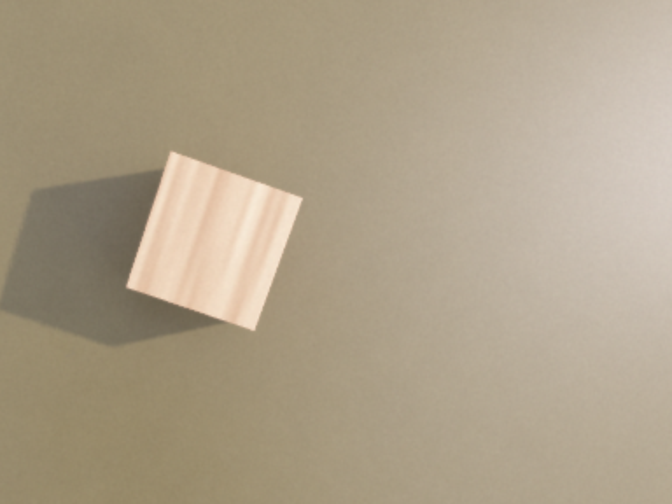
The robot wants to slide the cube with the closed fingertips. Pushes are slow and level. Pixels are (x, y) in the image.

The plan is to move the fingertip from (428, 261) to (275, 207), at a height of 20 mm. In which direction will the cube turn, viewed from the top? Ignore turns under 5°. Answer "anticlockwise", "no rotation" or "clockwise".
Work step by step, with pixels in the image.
In the image, it goes mostly left.
The center of mass is at (206, 244).
The push's line passes above the center of mass.
Pushing left, above the center of mass, turns it counterclockwise.
Answer: anticlockwise
